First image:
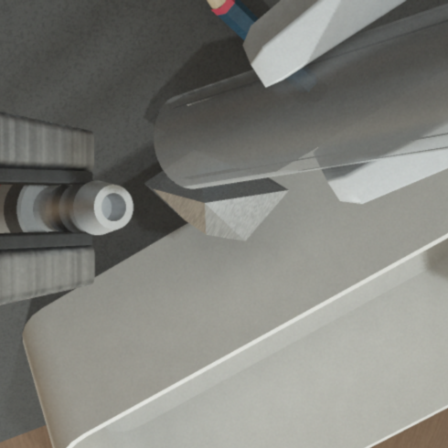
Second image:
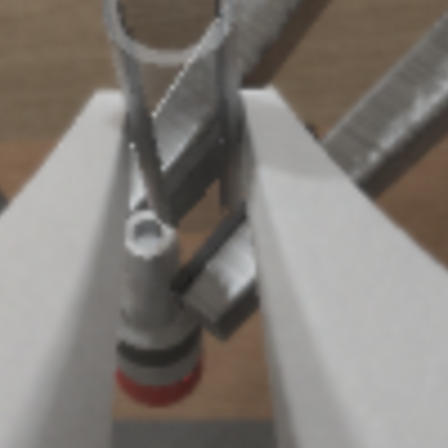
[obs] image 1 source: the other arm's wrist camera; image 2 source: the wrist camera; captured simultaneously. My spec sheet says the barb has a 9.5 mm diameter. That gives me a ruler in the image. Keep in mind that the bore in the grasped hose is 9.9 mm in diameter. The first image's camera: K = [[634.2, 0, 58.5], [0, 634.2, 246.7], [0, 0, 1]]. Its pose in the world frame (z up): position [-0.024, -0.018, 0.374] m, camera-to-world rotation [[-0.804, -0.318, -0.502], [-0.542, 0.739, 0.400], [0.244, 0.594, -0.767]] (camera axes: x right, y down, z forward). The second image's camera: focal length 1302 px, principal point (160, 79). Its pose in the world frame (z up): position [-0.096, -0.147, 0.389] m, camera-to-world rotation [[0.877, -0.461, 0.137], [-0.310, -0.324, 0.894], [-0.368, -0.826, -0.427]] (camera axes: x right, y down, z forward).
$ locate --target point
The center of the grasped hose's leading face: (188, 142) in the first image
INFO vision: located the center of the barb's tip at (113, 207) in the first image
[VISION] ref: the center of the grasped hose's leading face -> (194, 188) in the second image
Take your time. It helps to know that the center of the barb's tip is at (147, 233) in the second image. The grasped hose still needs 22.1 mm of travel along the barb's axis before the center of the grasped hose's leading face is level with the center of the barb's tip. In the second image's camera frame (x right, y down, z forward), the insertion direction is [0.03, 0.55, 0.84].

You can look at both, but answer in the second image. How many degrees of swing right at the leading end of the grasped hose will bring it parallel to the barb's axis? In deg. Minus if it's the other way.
-3
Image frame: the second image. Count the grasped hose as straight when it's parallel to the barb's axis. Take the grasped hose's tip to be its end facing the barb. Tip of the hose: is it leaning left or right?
Right.
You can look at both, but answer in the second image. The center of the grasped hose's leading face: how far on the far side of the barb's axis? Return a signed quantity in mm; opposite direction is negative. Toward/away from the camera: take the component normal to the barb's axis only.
-4.9
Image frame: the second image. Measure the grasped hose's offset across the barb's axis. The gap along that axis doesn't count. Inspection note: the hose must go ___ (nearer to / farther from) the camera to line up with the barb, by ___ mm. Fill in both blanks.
Farther from, 4.9 mm
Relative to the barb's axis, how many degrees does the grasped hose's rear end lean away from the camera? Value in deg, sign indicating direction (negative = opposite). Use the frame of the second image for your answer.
-8
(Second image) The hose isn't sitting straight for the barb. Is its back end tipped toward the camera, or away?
Toward
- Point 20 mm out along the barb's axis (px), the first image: (185, 204)
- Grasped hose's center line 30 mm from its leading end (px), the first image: (414, 86)
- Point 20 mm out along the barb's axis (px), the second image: (142, 165)
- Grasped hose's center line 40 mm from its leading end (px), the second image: (175, 50)
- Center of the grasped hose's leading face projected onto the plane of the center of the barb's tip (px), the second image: (195, 262)
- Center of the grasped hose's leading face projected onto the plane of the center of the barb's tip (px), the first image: (107, 157)
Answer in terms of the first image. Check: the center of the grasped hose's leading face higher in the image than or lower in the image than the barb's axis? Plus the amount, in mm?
Higher, 8.3 mm
